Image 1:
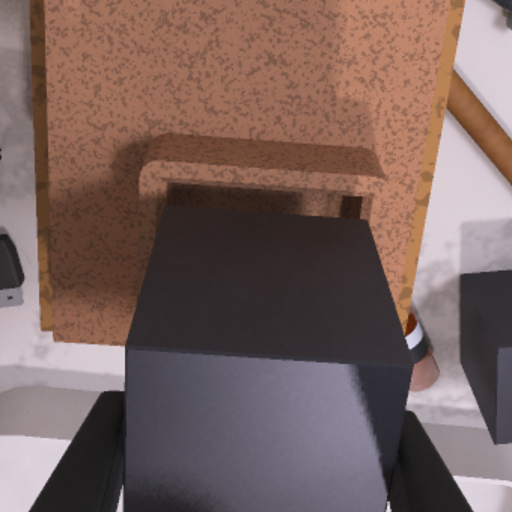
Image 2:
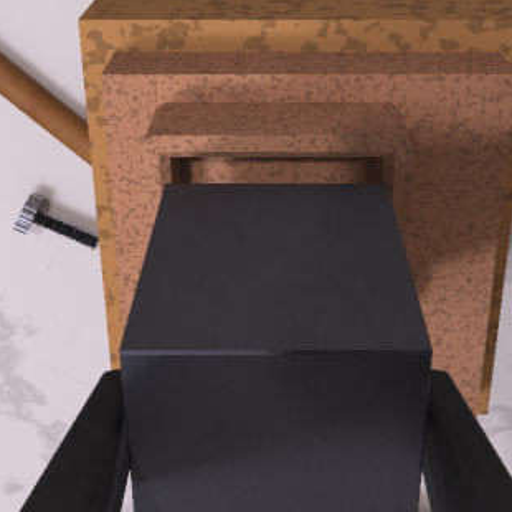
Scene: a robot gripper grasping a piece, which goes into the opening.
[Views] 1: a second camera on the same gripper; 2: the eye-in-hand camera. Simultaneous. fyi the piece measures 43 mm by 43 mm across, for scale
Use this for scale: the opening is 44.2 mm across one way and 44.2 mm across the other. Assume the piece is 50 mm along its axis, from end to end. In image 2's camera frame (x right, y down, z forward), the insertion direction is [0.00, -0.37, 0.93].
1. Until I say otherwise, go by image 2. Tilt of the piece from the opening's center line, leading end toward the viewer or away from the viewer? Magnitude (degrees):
0°
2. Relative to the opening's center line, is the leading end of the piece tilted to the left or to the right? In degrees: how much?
0°
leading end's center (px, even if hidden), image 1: [258, 299]
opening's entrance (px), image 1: [257, 279]
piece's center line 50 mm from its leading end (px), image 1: [258, 468]
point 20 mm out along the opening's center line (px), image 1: [257, 329]
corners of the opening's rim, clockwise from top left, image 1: [165, 185], [363, 200], [340, 364], [159, 352]
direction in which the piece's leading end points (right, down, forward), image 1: [0.00, -0.36, 0.93]
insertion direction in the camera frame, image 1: [0.00, -0.37, 0.93]
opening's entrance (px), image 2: [277, 254]
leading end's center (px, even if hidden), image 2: [275, 276]
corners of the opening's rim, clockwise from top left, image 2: [168, 161], [385, 161], [375, 338], [178, 338]
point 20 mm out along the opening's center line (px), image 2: [277, 310]
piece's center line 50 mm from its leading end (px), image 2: [276, 469]
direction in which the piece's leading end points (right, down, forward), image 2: [0.00, -0.38, 0.93]
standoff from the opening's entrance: 8 mm
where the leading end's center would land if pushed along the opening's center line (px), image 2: [275, 254]
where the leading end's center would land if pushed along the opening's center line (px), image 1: [258, 279]
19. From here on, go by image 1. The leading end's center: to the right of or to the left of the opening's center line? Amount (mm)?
0 mm
